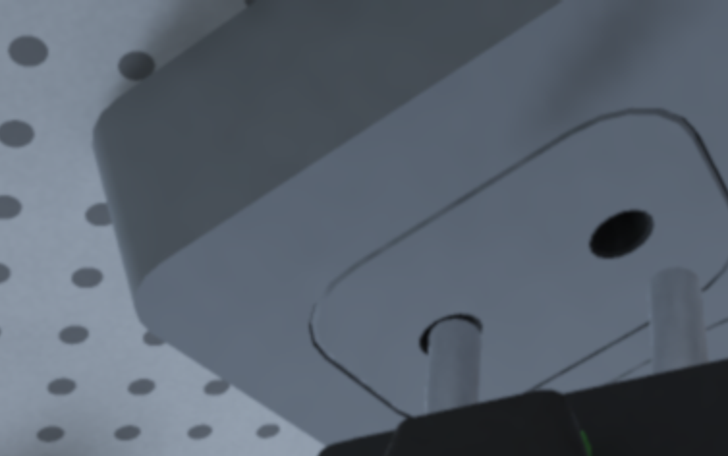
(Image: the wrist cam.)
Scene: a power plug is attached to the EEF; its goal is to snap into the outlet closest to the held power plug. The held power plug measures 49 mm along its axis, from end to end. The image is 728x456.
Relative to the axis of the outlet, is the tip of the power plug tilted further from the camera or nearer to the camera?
further
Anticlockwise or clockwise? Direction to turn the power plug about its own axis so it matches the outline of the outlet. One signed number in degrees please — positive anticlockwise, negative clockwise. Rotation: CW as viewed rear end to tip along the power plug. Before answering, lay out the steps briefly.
Across its tip, its midline runs from (433, 338) to (698, 277)
Matched to the outlet, that would run from (442, 352) to (692, 261)
So it's rolled about 9° clockwise
Final answer: +9
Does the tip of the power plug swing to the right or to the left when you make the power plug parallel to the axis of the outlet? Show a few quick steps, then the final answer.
Tip at (562, 309)
10 mm back along its center line: (563, 397)
If it were straight, that would be at (604, 404)
The difference has a component of 34.4 px to the left
At about 12.56 px/mm, that's 34.4 / 12.56 = 2.7 mm
Its rear end leans asin(2.7 / 10) = 16° that way, so its tip points to the right
Final answer: left
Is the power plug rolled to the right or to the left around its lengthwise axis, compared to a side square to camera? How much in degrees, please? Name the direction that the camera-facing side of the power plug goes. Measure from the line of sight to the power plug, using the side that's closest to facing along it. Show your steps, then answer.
Across its tip, its midline runs from (433, 338) to (698, 277)
Square to the camera, that would run from (424, 310) to (701, 307)
So it's rolled about 16° to the left
Final answer: left, 16°
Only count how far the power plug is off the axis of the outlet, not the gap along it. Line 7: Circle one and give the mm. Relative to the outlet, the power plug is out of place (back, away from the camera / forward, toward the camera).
Forward, toward the camera, 11.3 mm
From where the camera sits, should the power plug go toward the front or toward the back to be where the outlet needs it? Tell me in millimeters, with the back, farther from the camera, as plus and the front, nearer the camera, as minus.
+11.3 mm
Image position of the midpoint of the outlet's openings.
(534, 286)
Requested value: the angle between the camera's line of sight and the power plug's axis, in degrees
43°
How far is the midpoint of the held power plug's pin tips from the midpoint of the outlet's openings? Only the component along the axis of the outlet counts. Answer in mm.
11.4 mm
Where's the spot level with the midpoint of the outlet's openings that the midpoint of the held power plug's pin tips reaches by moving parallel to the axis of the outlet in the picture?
(518, 208)
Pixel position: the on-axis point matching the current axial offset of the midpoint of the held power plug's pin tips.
(575, 381)
